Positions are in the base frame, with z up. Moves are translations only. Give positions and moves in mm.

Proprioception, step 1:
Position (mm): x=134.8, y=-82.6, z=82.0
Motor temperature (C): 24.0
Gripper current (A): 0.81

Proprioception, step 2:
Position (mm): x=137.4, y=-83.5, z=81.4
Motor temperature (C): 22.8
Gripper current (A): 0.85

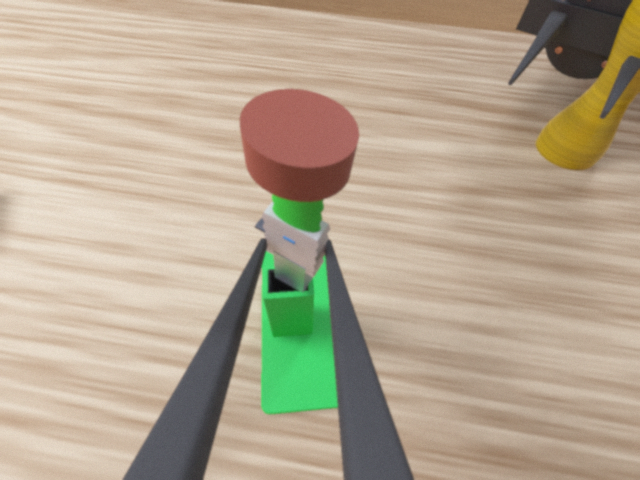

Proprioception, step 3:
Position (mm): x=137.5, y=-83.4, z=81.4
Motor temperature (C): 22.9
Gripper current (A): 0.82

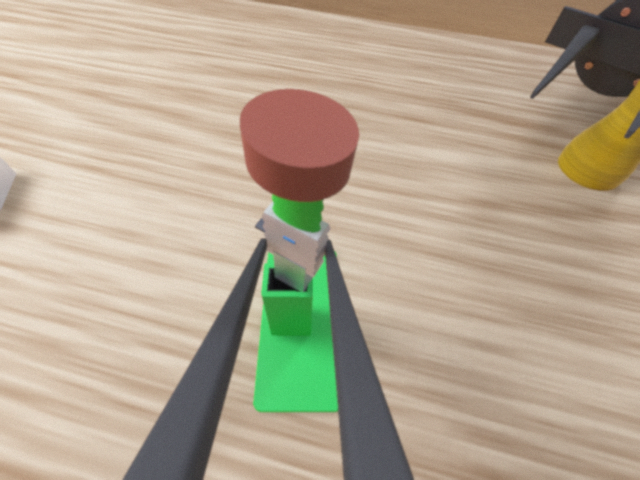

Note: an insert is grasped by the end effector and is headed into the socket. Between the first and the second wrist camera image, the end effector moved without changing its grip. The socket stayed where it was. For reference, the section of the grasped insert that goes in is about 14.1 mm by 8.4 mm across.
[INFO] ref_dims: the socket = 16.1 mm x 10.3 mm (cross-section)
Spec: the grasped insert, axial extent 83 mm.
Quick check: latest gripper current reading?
0.82 A
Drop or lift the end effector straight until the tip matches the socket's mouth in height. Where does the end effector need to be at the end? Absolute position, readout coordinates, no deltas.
x=137.5, y=-83.4, z=80.1
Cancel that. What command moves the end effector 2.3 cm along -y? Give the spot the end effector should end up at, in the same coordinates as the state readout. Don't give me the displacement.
x=137.5, y=-106.4, z=81.4
